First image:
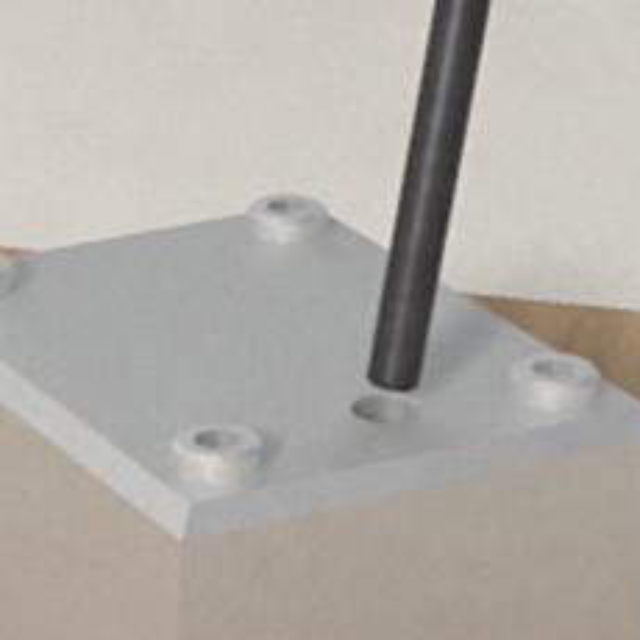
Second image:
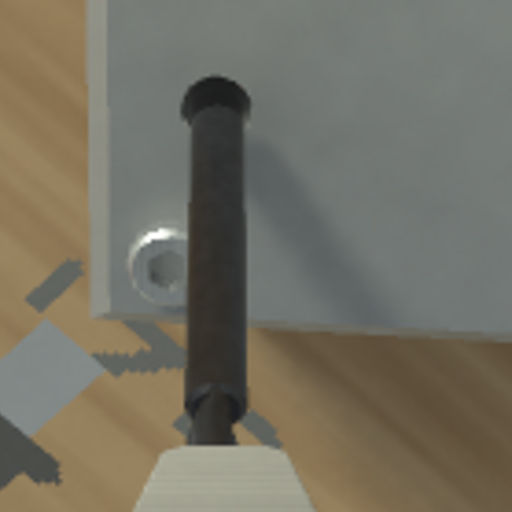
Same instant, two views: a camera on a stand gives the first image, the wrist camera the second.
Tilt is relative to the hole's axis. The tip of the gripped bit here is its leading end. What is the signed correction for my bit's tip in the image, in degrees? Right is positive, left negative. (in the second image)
7°
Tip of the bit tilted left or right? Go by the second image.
Left
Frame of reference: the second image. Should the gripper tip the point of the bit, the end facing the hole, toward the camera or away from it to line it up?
Away from it
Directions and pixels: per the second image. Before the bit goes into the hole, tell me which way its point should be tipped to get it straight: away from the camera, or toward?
Away
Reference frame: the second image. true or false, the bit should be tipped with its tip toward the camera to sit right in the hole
false
